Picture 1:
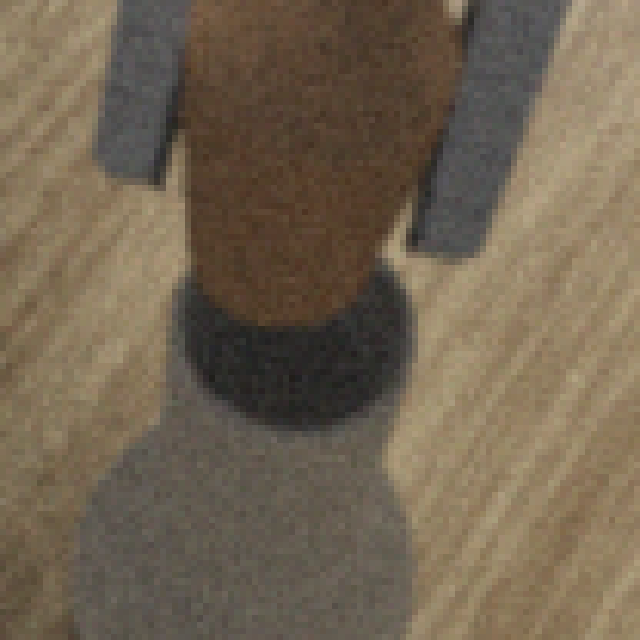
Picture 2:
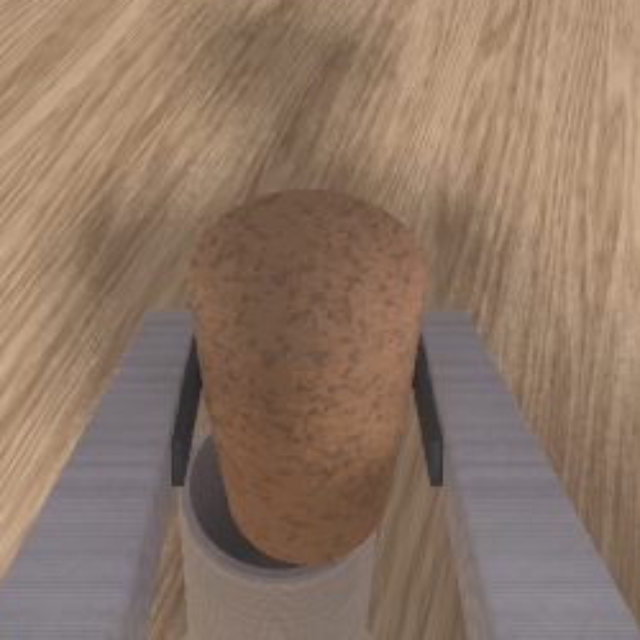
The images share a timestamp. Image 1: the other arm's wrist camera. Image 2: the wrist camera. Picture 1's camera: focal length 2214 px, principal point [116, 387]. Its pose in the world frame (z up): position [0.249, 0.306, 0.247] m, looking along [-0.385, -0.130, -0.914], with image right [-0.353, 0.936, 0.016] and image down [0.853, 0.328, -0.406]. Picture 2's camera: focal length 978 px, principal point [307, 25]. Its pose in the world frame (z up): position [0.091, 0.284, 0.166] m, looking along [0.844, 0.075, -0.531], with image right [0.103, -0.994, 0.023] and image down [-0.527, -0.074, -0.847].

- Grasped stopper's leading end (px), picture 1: [279, 242]
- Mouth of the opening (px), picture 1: [294, 327]
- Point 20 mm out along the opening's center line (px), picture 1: [315, 225]
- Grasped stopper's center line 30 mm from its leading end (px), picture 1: [319, 65]
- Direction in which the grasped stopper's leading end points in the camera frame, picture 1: [-0.04, 0.41, 0.91]
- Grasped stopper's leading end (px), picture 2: [307, 484]
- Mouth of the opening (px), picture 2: [279, 479]
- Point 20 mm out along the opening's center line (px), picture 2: [280, 366]
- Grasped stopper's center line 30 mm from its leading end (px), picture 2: [307, 292]
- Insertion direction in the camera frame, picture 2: [-0.02, 0.85, 0.53]
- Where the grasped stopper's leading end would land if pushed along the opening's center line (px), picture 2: [305, 519]
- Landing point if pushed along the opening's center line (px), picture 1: [273, 274]

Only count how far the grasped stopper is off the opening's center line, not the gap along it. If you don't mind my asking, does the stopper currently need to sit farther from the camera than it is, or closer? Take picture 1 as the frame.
closer
